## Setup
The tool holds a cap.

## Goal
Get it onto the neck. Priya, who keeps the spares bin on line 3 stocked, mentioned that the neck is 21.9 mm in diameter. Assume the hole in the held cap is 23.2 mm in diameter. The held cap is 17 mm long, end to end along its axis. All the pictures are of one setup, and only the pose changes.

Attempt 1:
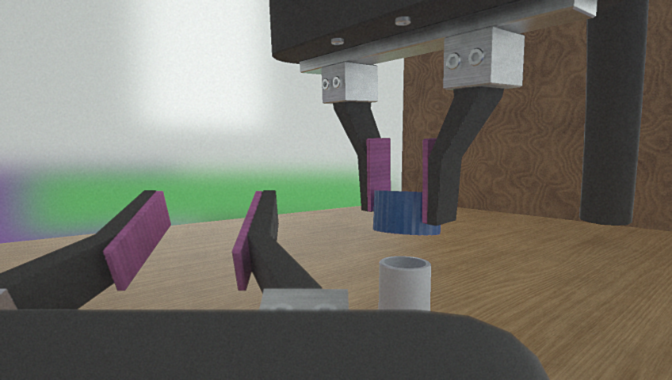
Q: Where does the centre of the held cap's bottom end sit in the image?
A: [406, 231]

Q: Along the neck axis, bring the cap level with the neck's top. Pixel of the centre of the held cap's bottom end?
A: [405, 262]

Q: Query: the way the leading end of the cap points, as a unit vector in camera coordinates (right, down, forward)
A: [-0.05, 1.00, -0.01]

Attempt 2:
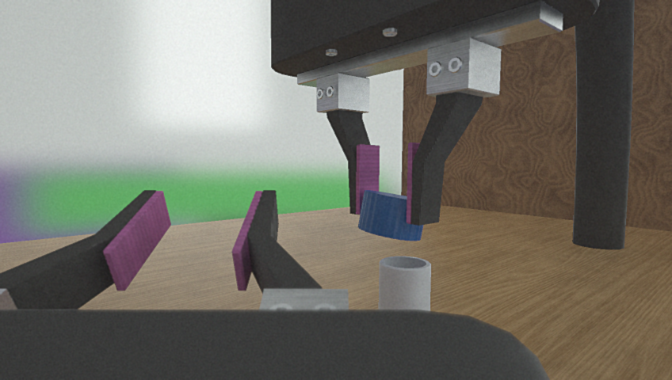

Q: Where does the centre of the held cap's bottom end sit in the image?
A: [388, 232]

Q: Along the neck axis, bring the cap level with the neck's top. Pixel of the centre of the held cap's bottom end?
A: [388, 257]

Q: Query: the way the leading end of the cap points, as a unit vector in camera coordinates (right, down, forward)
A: [-0.18, 0.98, 0.06]

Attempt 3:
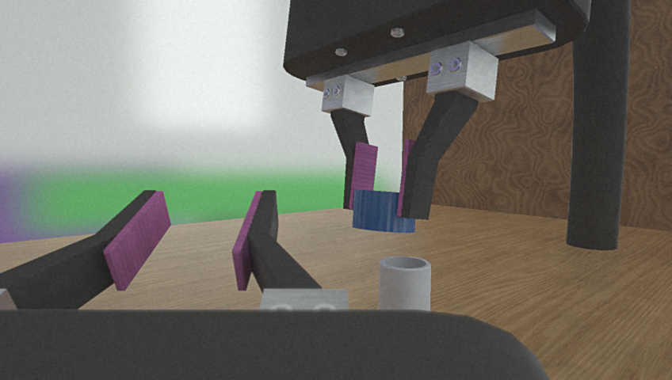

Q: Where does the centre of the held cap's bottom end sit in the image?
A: [382, 229]

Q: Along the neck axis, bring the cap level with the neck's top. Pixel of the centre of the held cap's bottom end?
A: [382, 255]

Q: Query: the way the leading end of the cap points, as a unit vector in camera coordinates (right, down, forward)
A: [-0.07, 1.00, -0.03]

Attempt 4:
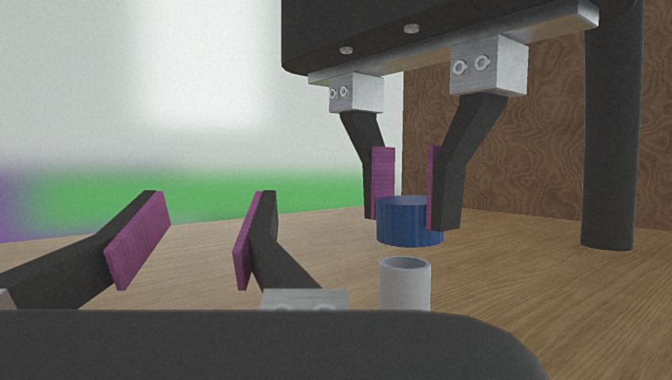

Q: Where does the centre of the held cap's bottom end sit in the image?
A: [409, 238]

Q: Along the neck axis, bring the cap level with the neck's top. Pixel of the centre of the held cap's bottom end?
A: [409, 261]

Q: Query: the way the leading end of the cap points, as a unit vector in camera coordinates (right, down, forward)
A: [0.03, 0.99, 0.12]

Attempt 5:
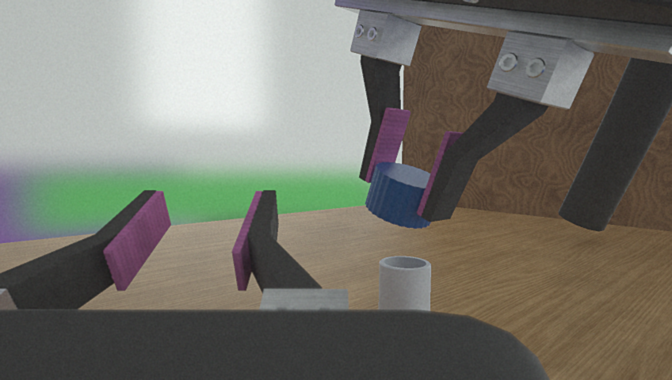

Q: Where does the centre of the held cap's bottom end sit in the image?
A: [397, 211]

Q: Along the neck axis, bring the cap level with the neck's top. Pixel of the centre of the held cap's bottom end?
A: [396, 263]

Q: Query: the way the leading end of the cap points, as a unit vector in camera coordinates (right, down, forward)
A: [-0.23, 0.91, 0.35]

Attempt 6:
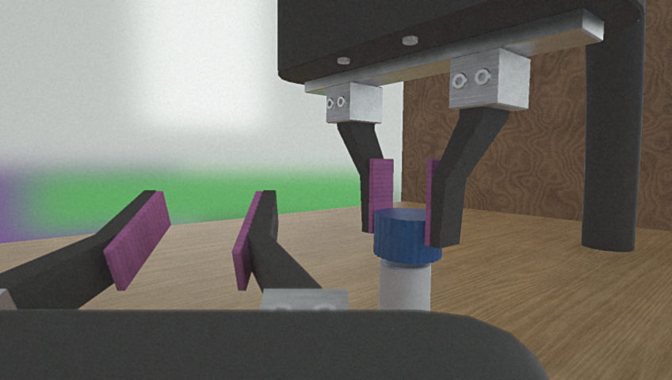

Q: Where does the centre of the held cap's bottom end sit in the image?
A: [406, 253]

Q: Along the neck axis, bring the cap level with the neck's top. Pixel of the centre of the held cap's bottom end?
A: [406, 264]

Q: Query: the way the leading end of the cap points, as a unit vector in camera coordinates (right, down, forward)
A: [-0.03, 0.99, 0.13]

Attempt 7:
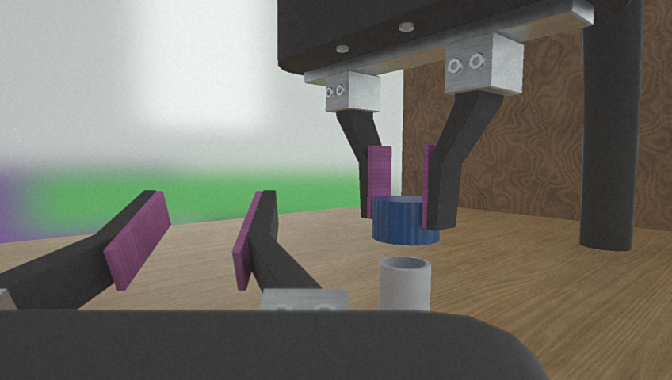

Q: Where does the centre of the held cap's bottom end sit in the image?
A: [405, 238]

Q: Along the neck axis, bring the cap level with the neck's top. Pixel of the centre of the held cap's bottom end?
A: [404, 262]

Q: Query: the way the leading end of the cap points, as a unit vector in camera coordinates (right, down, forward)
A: [-0.01, 1.00, 0.08]
